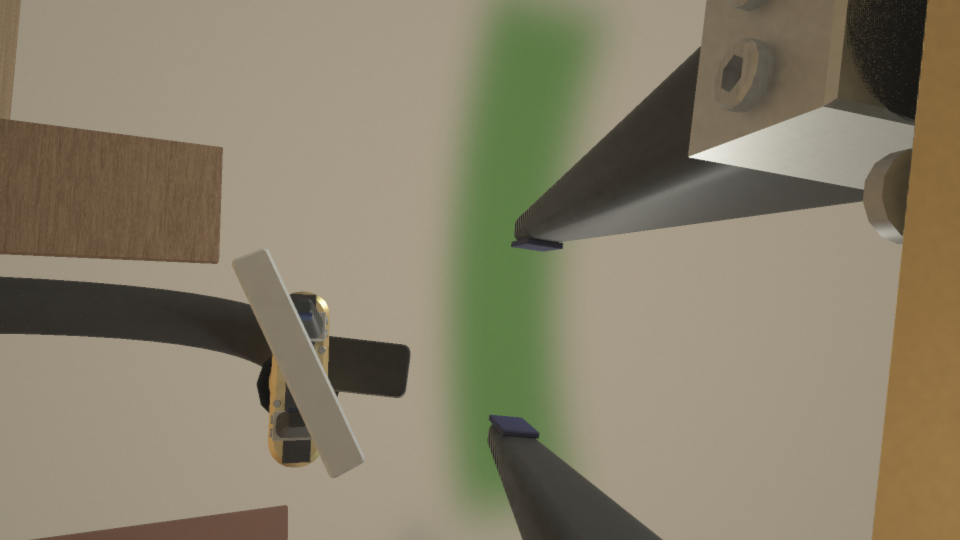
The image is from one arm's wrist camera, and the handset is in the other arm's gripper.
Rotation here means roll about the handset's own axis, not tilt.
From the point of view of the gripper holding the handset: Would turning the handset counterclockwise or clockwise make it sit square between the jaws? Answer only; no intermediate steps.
Counterclockwise

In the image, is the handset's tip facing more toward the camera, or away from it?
Toward

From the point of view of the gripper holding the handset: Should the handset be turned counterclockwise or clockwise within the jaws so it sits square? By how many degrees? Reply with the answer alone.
26 deg counterclockwise
